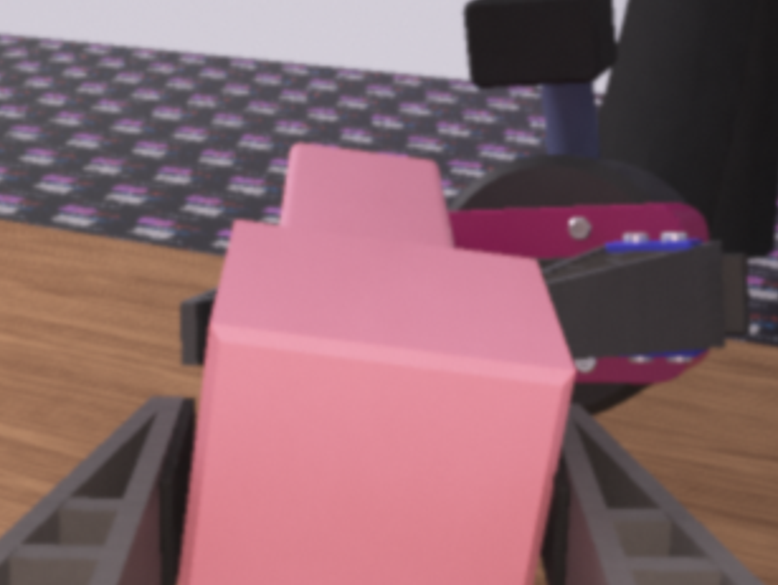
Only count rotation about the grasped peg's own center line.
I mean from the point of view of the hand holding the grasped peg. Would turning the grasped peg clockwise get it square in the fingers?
No
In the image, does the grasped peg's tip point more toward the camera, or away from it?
Away
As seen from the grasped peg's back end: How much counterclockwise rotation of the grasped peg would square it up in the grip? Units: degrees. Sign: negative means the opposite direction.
7
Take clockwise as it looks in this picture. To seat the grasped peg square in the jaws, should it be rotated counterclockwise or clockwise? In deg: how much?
Counterclockwise, 7°
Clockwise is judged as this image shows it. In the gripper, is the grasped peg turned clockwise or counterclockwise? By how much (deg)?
Clockwise, 7°
